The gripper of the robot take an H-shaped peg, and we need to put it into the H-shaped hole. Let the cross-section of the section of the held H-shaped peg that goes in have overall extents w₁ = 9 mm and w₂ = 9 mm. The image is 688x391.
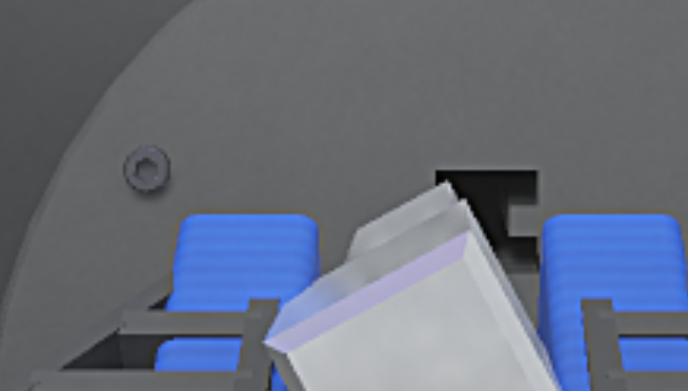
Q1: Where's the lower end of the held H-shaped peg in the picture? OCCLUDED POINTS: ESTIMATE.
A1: (427, 249)

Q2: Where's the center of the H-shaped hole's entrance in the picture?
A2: (487, 221)

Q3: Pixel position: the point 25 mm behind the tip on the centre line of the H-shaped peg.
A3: (425, 294)

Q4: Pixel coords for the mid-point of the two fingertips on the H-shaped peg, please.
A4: (430, 300)

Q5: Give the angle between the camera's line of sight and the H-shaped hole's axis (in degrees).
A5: 8

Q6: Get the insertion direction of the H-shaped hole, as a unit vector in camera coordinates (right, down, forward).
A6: [0.00, 0.03, 1.00]

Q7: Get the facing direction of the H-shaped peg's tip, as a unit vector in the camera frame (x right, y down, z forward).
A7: [0.00, 0.05, 1.00]

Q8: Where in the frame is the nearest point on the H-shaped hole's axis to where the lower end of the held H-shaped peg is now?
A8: (491, 238)

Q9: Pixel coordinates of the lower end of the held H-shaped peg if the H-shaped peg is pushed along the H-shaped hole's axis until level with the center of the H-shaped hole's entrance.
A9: (427, 232)

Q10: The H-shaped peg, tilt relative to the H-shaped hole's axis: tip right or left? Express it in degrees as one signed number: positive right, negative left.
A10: 0

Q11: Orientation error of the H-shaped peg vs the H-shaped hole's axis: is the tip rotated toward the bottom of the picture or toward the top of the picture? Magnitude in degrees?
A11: 1° down

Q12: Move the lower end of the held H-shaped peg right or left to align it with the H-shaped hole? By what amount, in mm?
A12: 6 mm right

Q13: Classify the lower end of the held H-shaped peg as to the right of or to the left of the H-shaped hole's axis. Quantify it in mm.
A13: 6 mm left

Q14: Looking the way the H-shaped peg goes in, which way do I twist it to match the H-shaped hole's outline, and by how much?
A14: Clockwise, 28°

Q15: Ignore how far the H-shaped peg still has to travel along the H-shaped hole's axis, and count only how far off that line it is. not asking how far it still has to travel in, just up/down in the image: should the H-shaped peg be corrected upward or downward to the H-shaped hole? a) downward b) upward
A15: b

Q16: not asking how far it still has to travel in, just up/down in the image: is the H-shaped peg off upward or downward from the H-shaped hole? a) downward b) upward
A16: a
